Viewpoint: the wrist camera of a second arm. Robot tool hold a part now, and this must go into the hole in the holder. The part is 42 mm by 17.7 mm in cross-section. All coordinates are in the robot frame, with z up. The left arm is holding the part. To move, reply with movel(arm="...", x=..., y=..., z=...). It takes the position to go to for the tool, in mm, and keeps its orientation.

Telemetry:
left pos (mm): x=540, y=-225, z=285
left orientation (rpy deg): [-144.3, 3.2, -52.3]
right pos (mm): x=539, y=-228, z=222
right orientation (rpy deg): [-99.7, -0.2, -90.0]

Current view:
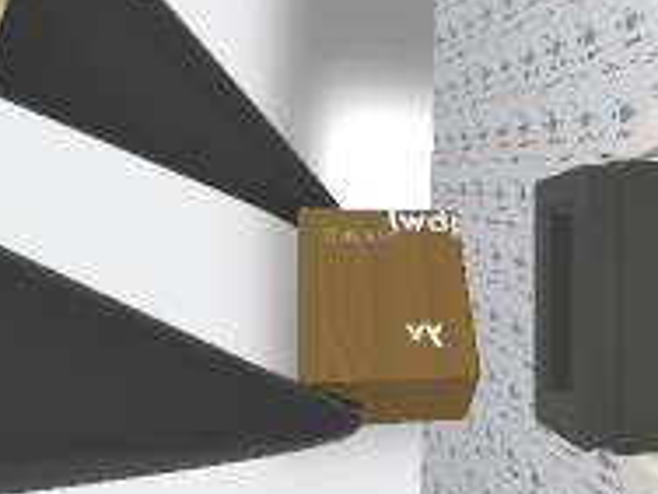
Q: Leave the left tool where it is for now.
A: movel(arm="left", x=540, y=-225, z=285)
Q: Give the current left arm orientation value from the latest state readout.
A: [-144.3, 3.2, -52.3]
